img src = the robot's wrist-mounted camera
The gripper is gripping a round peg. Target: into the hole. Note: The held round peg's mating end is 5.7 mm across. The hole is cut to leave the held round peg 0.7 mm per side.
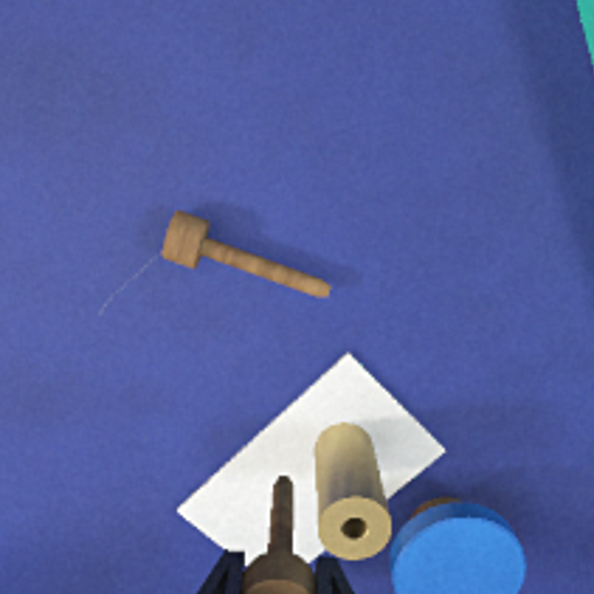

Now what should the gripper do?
Shift the round peg 19.0 mm right and 18.5 mm to the far side. Then slide it straight in.
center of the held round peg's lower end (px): (283, 481)
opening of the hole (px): (354, 529)
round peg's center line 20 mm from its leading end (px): (281, 523)
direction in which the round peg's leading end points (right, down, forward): [-0.03, -0.41, 0.91]
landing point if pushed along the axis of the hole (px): (284, 476)
